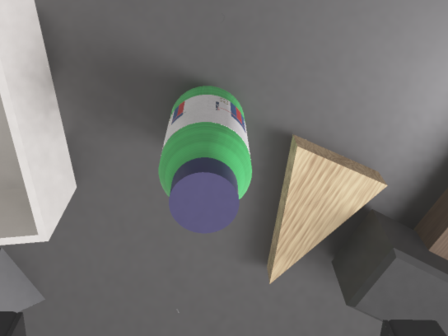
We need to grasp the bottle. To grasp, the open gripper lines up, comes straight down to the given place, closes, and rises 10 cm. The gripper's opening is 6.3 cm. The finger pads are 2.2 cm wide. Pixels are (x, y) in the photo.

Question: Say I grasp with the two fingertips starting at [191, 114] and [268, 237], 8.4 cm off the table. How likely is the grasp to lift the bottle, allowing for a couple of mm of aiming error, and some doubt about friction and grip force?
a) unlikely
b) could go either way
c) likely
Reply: c
